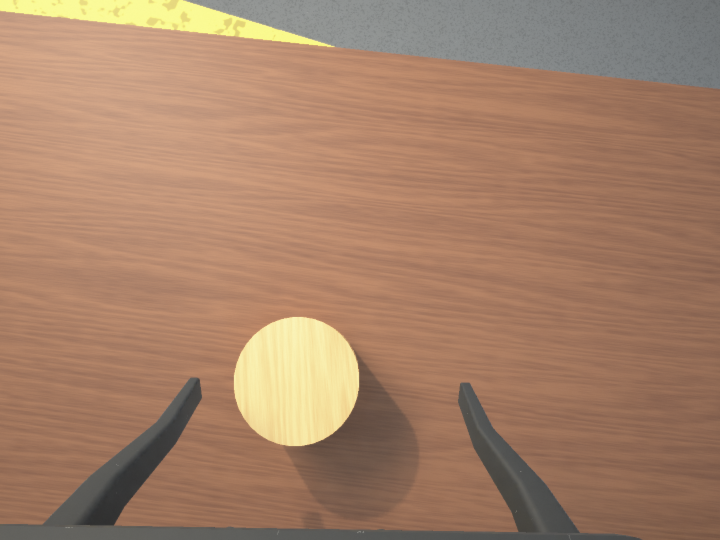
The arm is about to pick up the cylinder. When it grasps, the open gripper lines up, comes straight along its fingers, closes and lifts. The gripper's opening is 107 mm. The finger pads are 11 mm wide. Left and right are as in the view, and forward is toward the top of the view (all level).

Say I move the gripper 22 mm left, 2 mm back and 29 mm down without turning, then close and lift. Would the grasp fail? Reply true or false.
false
